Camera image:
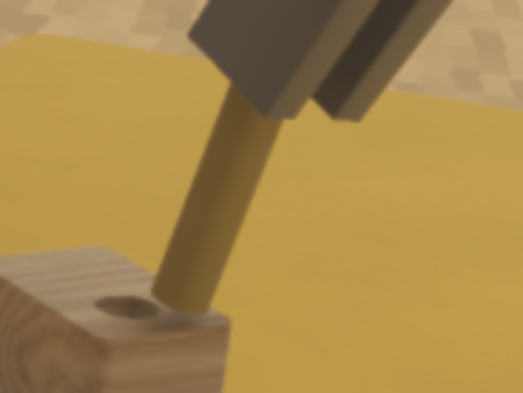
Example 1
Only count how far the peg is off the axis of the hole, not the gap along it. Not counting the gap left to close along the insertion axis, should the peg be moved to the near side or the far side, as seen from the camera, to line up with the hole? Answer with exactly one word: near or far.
far
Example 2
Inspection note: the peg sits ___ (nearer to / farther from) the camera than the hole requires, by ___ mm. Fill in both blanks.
Nearer to, 5 mm
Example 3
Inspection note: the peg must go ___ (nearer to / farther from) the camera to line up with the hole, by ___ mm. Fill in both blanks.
Farther from, 5 mm
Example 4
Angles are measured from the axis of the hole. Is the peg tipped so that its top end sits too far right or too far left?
right
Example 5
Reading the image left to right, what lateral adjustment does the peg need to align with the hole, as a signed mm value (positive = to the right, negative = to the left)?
-9 mm
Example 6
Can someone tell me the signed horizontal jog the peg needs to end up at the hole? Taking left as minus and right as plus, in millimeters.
-9 mm
